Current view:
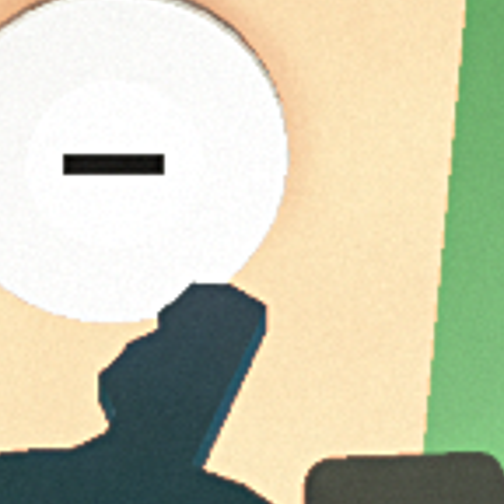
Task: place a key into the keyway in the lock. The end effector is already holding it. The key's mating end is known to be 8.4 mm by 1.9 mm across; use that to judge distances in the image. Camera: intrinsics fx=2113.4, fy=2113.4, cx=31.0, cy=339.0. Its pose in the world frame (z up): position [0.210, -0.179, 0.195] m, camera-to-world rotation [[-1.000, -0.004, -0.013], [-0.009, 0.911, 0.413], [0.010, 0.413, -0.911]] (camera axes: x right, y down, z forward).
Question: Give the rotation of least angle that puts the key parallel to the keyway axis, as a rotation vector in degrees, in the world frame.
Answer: [0, -17, 0]
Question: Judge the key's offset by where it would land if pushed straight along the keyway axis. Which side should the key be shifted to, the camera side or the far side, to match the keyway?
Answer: The far side, 3.5 mm.
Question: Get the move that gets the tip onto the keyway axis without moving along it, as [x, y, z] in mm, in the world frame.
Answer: [4.5, 4.5, 0.0]
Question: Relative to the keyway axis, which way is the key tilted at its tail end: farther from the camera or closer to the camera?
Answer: Closer
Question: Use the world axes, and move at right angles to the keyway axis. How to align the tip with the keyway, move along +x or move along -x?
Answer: +x
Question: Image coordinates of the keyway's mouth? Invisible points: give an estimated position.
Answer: (113, 164)
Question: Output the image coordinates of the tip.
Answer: (211, 295)
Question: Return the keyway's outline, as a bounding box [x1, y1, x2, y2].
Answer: [61, 152, 166, 176]
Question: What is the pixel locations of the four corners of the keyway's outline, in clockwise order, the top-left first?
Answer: (61, 152), (166, 152), (165, 176), (61, 176)
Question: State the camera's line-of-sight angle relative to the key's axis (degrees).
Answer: 25
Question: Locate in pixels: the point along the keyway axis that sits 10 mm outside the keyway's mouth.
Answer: (119, 207)
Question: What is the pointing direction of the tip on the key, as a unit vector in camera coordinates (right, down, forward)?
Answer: [0.28, -0.39, 0.88]
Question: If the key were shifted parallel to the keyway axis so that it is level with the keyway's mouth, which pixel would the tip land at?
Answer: (171, 112)
